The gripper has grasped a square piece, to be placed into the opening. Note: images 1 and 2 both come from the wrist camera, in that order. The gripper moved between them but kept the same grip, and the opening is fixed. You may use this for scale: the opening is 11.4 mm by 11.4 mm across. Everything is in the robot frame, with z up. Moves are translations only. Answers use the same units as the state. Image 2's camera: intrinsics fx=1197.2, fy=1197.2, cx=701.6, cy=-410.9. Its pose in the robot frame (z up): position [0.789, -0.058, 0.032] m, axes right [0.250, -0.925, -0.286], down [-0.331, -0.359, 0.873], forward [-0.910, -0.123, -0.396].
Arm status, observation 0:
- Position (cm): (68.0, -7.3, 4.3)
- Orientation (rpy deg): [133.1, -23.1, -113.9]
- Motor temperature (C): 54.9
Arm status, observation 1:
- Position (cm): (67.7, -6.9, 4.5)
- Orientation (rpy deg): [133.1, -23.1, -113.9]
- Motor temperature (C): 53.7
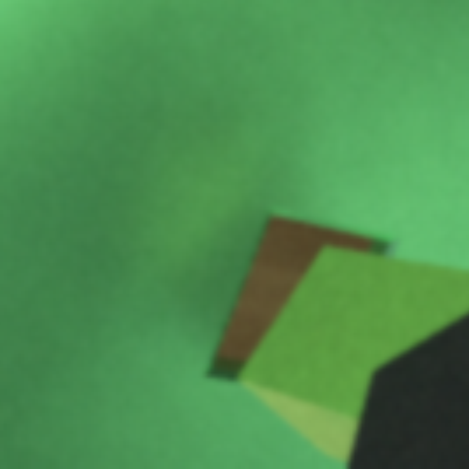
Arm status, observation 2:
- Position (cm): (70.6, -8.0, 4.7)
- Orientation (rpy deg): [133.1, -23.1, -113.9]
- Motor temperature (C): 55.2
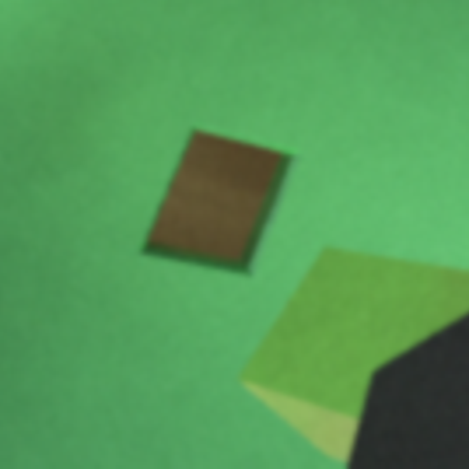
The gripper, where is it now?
(70.6, -8.0, 4.7)
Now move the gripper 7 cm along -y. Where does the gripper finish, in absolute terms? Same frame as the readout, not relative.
(70.6, -15.0, 4.7)
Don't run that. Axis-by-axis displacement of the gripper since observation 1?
(2.9, -1.1, 0.2)
